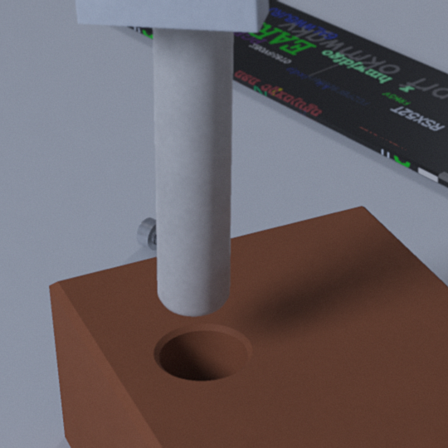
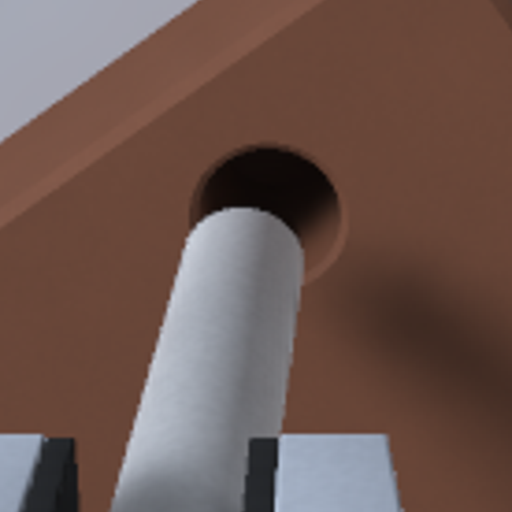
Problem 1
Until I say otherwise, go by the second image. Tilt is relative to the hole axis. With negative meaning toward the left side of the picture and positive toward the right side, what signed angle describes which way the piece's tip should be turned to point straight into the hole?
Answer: -2.0°
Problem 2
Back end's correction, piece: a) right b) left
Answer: a
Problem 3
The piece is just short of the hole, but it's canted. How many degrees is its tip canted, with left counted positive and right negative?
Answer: -2.0°
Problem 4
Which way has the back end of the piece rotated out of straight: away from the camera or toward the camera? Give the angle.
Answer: Away from the camera, 3.2°
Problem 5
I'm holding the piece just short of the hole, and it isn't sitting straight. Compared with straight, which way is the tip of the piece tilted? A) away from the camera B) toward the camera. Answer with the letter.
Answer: B
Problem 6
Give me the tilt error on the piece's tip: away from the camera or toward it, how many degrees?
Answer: Toward the camera, 3.2°
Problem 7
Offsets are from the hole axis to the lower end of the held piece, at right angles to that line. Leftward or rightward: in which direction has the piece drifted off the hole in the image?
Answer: Leftward
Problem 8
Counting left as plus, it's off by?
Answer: 1.8 mm
